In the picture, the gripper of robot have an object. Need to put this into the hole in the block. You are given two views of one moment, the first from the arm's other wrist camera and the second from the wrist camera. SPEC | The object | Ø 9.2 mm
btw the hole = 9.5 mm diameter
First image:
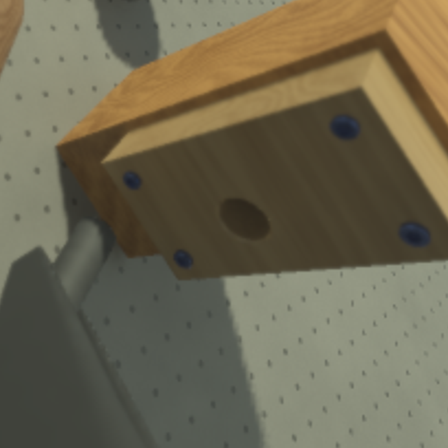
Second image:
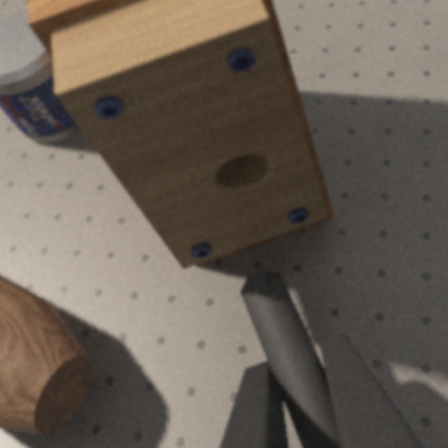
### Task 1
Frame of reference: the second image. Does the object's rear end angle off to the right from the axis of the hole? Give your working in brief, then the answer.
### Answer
Tip at [259, 280]
30 mm back along its center line: [322, 427]
If it were straight, that would be at [303, 436]
The difference has a component of 20.6 px to the right
At about 5.74 px/mm, that's 20.6 / 5.74 = 3.6 mm
Its rear end leans asin(3.6 / 30) = 7° that way, so its tip points to the left
Answer: yes
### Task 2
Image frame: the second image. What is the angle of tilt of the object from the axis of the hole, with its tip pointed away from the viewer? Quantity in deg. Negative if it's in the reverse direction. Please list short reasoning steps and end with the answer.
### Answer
Tip at [259, 280]
30 mm back along its center line: [322, 427]
If it were straight, that would be at [303, 436]
The difference has a component of 0.7 px toward the viewer
At about 1.59 px/mm, that's 0.7 / 1.59 = 0.4 mm
Its rear end leans asin(0.4 / 30) = 1° that way, so its tip points away from the viewer
Answer: 1
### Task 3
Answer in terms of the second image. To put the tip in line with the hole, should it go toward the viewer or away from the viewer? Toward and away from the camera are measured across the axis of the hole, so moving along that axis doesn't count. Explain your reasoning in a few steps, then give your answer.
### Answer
The second image: tip at [259, 280], hole at [244, 173]
The first image: tip at [99, 228], hole at [242, 221]
Let g be the gap along the axis, d the offset away from the second image's camera, and s the offset to the right in the second image
s ≈ -2.9 mm
In the second image it looks 21.7 mm out along the axis: 0.82 g + 0.57 d + 0.01 s = 21.7
In the first image it looks -24.8 mm across the axis (right is positive): -0.69 d + 0.72 s = -24.8
Solving: g = 3.6 mm, d = 32.9 mm
Answer: toward
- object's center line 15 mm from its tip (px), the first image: [68, 280]
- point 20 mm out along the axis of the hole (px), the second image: [275, 278]
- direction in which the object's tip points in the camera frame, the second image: [-0.36, -0.64, 0.68]
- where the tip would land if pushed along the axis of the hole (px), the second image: [255, 265]
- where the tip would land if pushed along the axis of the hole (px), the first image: [107, 218]
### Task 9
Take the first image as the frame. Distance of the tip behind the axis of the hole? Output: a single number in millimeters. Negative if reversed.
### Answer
24.7
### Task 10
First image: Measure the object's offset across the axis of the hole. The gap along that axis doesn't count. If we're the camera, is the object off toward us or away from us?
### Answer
away from us
